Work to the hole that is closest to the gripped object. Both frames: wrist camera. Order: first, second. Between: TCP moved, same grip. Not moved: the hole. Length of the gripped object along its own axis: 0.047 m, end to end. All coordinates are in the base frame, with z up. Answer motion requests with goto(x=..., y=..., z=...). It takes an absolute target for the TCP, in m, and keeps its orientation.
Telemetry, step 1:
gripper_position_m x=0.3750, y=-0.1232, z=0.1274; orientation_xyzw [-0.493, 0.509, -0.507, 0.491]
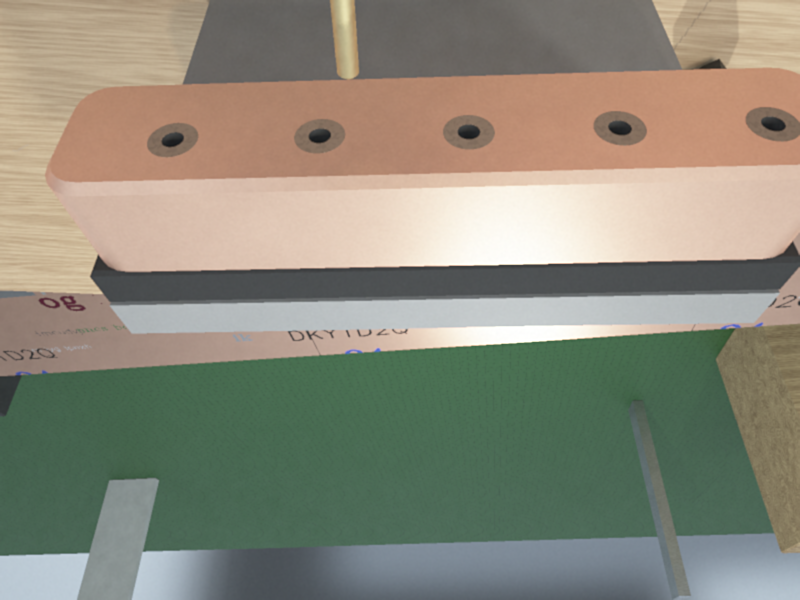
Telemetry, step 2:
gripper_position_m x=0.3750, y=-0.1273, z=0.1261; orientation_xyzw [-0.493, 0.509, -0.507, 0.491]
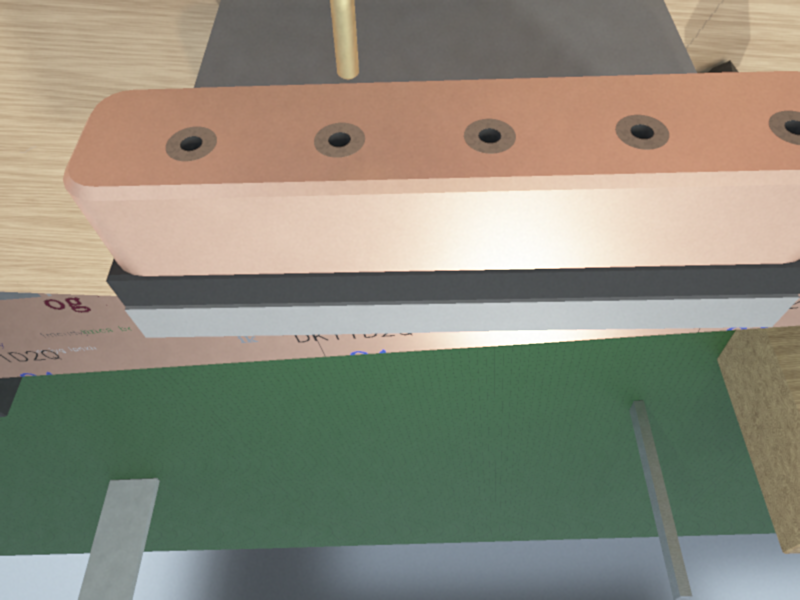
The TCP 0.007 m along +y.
goto(x=0.3750, y=-0.1203, z=0.1261)
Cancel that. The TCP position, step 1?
x=0.3750, y=-0.1232, z=0.1274
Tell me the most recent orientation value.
[-0.493, 0.509, -0.507, 0.491]
